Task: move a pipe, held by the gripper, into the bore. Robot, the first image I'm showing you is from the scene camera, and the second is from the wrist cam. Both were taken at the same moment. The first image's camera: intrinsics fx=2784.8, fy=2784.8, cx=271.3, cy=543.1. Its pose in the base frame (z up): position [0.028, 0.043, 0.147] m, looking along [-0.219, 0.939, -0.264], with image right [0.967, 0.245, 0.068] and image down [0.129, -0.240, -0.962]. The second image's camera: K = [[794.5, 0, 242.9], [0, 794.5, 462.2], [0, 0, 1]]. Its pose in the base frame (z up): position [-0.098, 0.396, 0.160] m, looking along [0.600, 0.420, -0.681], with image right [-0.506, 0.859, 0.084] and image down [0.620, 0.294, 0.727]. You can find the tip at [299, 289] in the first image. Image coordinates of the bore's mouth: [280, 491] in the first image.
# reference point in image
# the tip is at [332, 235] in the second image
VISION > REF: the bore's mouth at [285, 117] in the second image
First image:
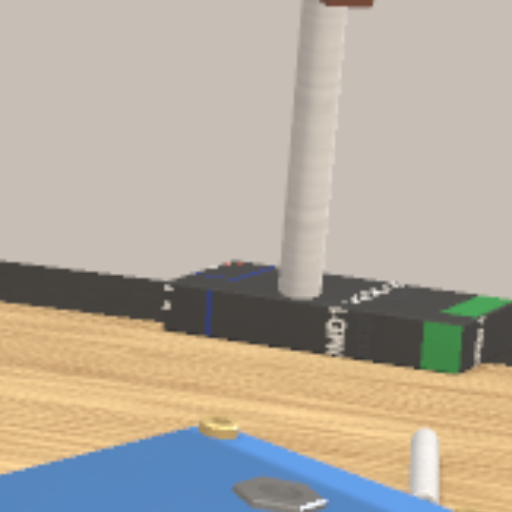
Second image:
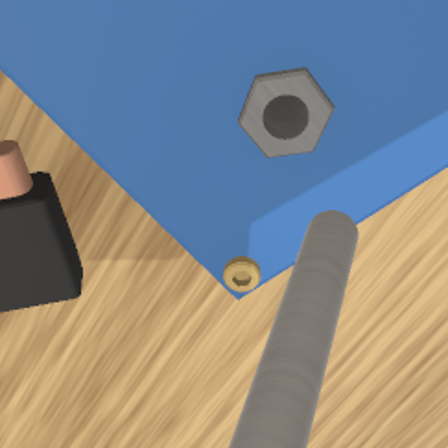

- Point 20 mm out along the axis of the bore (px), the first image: [303, 363]
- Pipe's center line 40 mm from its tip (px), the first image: [321, 34]
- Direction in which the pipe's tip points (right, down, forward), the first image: [-0.07, 0.83, 0.55]
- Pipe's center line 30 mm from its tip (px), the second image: [289, 377]
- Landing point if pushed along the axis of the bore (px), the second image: [319, 111]
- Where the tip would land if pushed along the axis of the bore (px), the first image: [266, 479]

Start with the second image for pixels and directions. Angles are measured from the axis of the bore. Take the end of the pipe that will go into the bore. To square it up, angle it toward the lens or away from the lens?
Toward the lens

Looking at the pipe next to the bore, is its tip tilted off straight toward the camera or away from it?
Its tip is tilted off away from the camera.

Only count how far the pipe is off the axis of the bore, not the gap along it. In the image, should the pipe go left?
Yes
